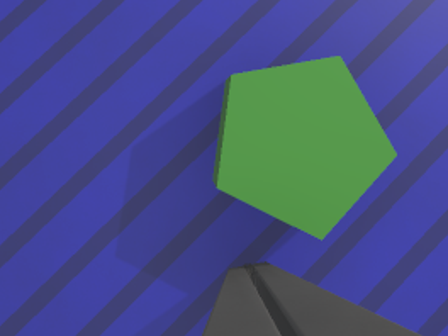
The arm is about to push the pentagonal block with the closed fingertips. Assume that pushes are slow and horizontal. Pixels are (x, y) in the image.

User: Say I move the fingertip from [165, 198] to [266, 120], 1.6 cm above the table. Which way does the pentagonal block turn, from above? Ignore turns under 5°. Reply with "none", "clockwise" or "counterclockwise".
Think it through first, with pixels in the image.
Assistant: In the image, it goes mostly right.
The center of mass is at [294, 140].
The push's line passes above the center of mass.
Pushing right, above the center of mass, turns it clockwise.
Answer: clockwise
